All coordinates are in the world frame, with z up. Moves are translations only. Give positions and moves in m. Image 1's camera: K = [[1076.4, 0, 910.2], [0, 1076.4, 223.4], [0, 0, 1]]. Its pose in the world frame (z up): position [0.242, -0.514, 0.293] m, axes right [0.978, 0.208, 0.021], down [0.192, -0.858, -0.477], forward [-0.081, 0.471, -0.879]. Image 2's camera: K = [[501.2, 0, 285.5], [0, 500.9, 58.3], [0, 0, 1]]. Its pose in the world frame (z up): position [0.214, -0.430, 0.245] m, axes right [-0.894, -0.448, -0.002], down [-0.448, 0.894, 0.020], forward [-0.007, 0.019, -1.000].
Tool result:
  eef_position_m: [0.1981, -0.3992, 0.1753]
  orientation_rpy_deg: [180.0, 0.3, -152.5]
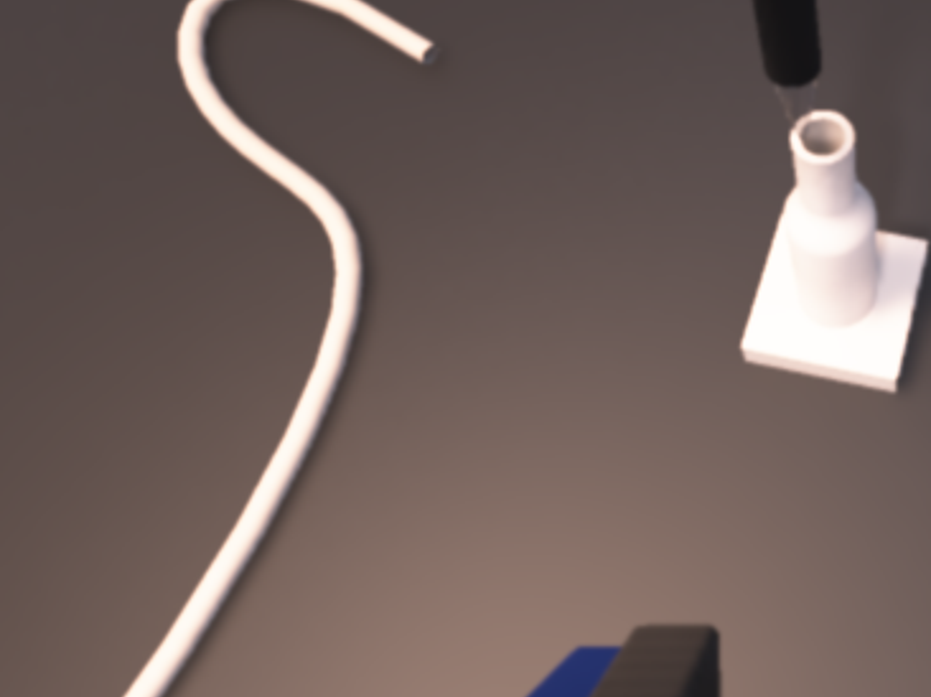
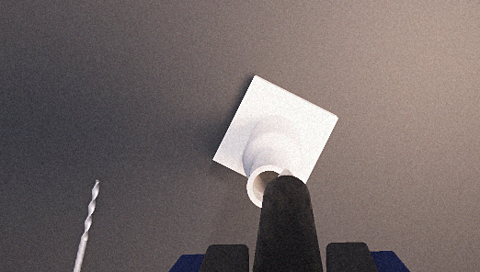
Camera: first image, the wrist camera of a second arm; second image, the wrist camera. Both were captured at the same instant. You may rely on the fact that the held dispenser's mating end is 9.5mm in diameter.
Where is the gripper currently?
[0.1981, -0.3992, 0.1753]
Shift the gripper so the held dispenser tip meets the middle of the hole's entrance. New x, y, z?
[0.1991, -0.3895, 0.1612]
